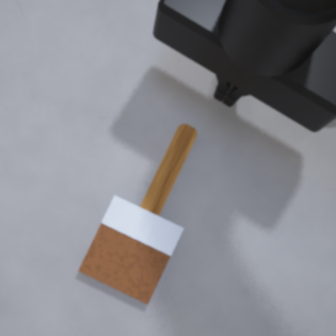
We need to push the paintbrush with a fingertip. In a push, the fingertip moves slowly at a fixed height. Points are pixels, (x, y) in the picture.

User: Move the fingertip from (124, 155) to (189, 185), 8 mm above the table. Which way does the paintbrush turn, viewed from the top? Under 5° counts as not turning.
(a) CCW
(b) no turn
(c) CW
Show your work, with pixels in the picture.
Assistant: In the picture, it goes mostly right.
The center of mass is at (142, 224).
The push's line passes above the center of mass.
Pushing right, above the center of mass, turns it clockwise.
Answer: c
